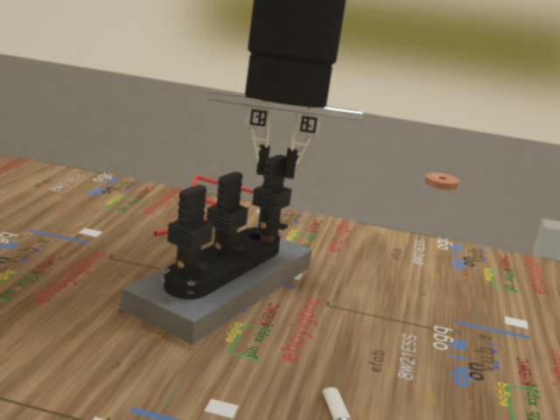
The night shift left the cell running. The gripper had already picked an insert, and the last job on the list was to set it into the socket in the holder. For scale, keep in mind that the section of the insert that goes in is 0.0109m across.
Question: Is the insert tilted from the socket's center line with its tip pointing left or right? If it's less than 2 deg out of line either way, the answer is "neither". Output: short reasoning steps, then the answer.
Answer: Tip at (267,239)
50 mm back along its center line: (273,181)
If it were straight, that would be at (273,181)
The difference has a component of 0.0 px right
At about 1.28 px/mm, that's 0.0 / 1.28 = 0.0 mm
Its tail end leans asin(0.0 / 50) = 0° that way
Answer: neither
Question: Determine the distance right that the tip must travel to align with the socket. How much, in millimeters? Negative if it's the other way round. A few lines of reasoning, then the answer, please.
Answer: Tip at (267,239), socket at (255,236)
Gap along the axis ≈ 1.1 mm
Pushed straight in, it lands at (267,240)
Its miss has a component of 11.7 px right
Scale that way ≈ 1.23 px/mm
Offset = 11.7 / 1.23 = 9.5 mm
Answer: -9.5
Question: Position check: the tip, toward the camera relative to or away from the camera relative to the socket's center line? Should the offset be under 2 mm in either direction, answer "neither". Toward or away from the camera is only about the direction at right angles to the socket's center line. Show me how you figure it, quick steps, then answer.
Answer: Tip at (267,239), socket at (255,236)
Gap along the axis ≈ 1.1 mm
Pushed straight in, it lands at (267,240)
Its miss has a component of 3.0 px toward the camera
Scale that way ≈ 0.51 px/mm
Offset = 3.0 / 0.51 = 5.9 mm
Answer: Toward
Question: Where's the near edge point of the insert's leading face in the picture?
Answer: (266,242)
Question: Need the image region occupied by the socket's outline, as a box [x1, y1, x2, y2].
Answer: [248, 233, 262, 239]
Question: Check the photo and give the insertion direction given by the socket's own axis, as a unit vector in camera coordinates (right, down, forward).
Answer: [-0.11, 0.92, 0.37]
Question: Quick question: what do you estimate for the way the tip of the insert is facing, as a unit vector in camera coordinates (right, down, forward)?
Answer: [-0.11, 0.93, 0.35]
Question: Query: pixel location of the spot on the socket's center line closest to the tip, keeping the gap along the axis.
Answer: (255,235)
